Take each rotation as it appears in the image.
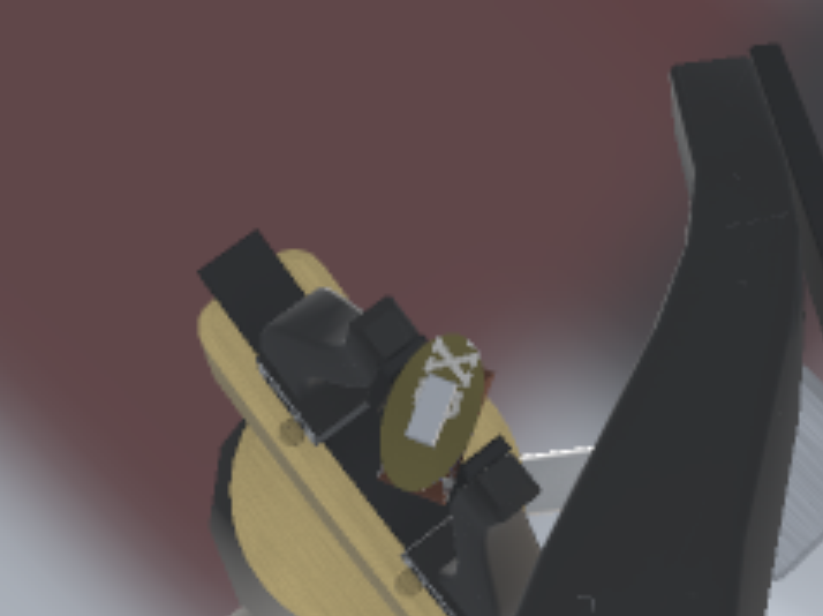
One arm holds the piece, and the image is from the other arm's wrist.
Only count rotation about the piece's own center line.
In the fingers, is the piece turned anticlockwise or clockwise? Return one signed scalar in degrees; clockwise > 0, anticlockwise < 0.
-31
